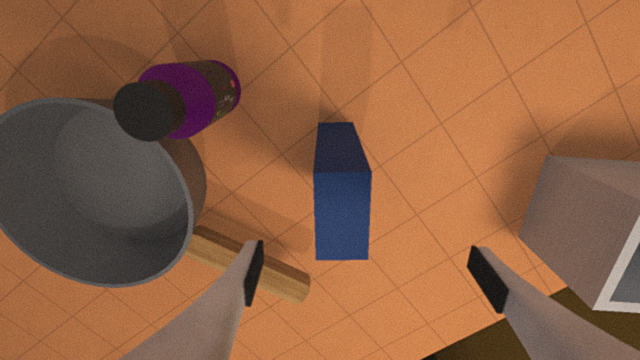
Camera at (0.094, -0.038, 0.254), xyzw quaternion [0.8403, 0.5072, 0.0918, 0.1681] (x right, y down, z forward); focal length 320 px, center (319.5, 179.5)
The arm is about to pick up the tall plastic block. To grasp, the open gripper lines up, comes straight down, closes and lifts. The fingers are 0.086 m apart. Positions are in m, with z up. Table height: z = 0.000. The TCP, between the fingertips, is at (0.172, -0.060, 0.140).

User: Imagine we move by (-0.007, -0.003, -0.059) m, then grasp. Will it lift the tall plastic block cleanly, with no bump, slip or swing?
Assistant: Yes.
